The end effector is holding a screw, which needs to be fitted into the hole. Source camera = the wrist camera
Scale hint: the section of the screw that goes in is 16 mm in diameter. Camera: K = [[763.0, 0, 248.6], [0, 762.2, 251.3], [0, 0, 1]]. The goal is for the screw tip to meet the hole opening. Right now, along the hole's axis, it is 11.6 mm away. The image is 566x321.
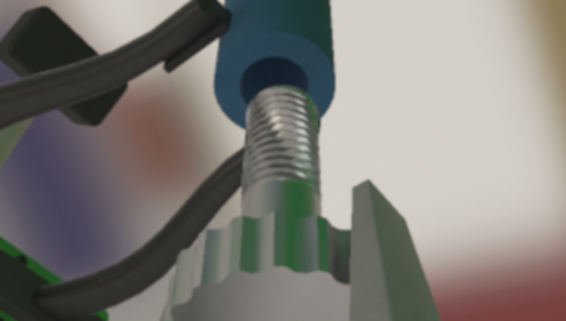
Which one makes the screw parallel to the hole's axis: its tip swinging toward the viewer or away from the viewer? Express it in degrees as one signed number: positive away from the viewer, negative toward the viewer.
0.5
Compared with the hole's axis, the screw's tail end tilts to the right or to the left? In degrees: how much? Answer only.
0.4° right
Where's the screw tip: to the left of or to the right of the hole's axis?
right
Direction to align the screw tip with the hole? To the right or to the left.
left
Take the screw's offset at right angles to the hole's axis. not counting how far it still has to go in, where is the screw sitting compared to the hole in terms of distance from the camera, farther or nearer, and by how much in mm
nearer, 0.8 mm
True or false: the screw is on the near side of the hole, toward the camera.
True
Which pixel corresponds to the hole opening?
(274, 87)
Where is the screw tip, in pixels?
(282, 114)
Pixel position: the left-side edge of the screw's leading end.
(249, 113)
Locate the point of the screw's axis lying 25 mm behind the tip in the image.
(281, 189)
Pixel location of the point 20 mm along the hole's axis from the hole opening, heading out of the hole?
(272, 140)
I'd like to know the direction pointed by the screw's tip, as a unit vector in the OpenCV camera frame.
[0.04, -0.72, 0.69]
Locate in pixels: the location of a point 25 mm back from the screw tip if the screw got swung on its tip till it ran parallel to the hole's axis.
(280, 188)
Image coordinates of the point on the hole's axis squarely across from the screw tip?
(273, 116)
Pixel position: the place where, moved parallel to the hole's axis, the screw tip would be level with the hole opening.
(283, 84)
